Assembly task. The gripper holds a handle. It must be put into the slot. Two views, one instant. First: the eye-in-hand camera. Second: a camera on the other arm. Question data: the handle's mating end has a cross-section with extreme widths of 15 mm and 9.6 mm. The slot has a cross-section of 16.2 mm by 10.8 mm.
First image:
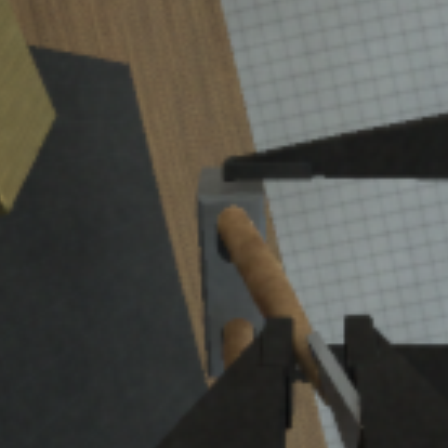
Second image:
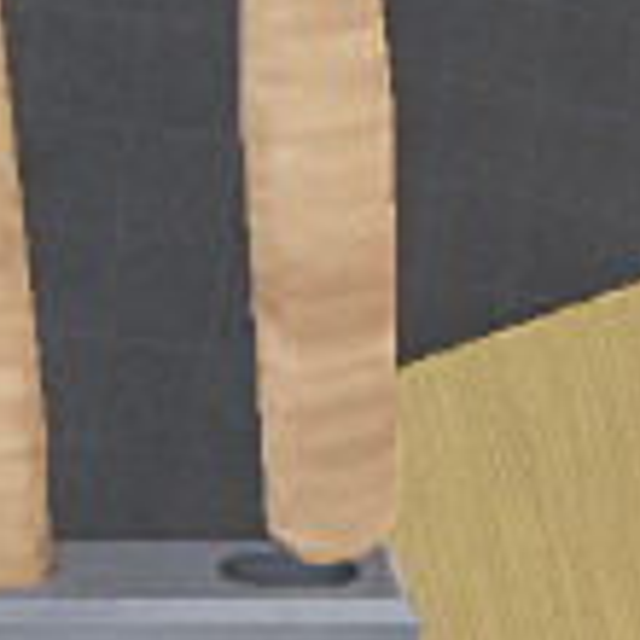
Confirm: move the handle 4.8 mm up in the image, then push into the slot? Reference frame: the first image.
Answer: Not yet. That move goes the wrong way. Tilt the handle's back end 11° left and 5° up in the image, pivoting on its leading end. Turn it 17° clockwise, as seen from its back end. Shift the handle 4.8 mm down in the image. Then slide it straight in.
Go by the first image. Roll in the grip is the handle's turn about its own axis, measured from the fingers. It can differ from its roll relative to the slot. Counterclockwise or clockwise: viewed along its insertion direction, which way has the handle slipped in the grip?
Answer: It has slipped counterclockwise in the grip.
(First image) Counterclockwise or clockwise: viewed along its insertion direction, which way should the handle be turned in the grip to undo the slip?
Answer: It should be turned clockwise in the grip.
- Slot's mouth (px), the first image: [233, 238]
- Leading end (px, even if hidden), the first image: [233, 225]
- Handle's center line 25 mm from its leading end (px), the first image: [249, 254]
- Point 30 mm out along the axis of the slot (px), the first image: [233, 266]
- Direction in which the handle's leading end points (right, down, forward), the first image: [-0.27, -0.43, 0.86]
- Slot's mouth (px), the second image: [289, 569]
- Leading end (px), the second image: [333, 547]
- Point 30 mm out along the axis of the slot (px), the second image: [298, 309]
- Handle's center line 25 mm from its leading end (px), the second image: [327, 346]
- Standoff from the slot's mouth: 2.6 mm
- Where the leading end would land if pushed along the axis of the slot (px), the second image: [332, 569]
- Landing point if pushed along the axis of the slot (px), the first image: [233, 223]
